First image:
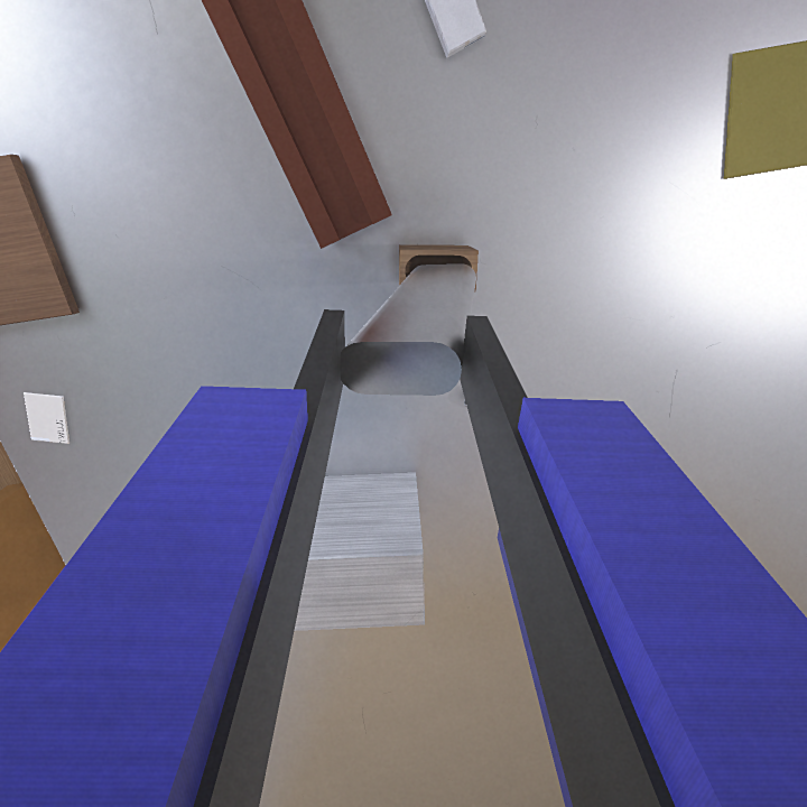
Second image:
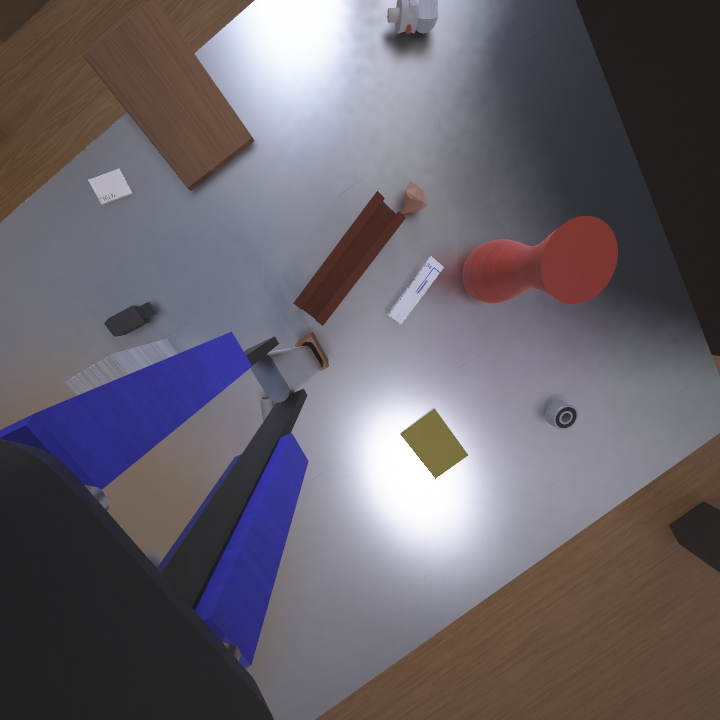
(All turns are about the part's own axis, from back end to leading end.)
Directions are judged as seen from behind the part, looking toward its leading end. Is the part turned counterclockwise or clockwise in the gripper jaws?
Counterclockwise
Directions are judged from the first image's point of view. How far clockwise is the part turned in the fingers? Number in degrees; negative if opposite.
-6
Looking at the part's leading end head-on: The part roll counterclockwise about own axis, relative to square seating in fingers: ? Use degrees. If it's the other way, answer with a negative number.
-6
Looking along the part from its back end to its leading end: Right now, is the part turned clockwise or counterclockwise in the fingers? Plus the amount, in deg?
6 deg counterclockwise
